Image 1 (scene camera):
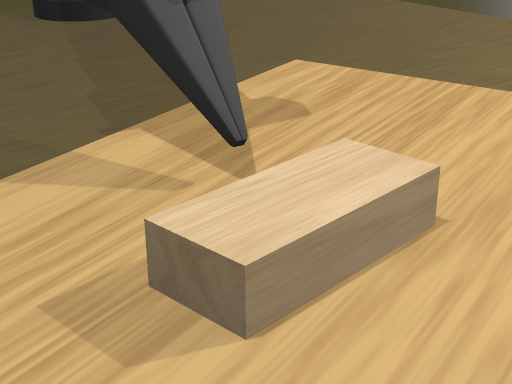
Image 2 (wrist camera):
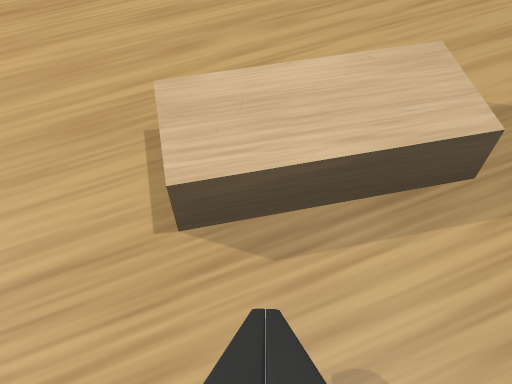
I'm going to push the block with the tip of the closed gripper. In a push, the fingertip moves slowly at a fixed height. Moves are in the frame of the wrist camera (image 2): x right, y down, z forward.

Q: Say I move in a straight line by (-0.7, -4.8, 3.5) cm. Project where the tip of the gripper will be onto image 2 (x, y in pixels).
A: (243, 143)

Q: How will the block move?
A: It slides, and turns clockwise by about 15° (seen from above).
